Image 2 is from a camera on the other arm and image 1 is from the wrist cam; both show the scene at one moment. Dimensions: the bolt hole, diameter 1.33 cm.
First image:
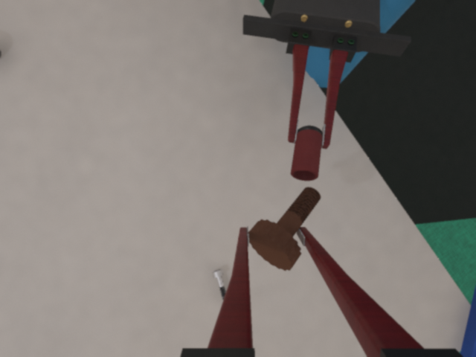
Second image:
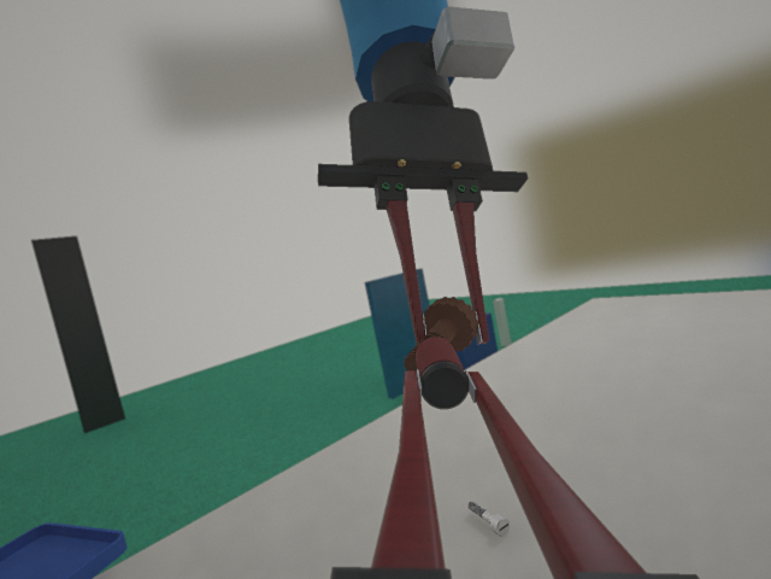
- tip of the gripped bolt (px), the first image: [312, 193]
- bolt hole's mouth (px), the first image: [304, 175]
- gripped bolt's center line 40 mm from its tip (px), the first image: [276, 240]
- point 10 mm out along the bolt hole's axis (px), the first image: [302, 190]
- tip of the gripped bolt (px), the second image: [415, 366]
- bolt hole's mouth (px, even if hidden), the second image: [435, 356]
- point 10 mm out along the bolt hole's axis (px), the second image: [433, 348]
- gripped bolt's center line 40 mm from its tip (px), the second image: [447, 327]
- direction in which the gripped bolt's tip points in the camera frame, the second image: [-0.48, 0.35, -0.81]
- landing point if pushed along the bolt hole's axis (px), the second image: [416, 373]
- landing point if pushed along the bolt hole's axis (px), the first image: [313, 182]
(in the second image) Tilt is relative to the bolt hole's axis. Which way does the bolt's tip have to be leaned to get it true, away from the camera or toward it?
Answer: Toward
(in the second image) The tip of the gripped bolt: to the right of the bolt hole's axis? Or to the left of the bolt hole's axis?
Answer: left
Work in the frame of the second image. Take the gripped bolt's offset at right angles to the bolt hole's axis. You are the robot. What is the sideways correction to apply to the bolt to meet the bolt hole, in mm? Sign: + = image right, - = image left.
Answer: +9.3 mm
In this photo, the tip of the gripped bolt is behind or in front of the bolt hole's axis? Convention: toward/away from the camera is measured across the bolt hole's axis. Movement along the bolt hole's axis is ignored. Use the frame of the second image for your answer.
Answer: behind
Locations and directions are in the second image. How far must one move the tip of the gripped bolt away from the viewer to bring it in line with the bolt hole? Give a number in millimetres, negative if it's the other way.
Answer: -5.6
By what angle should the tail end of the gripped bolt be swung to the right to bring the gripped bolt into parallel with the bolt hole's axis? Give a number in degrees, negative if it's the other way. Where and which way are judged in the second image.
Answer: -29
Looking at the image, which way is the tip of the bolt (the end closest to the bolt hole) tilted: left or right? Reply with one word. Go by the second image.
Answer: left
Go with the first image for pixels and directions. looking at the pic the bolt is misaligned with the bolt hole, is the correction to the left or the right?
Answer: to the left
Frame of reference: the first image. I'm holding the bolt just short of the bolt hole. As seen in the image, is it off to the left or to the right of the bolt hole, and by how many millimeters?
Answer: To the right, 6.1 mm
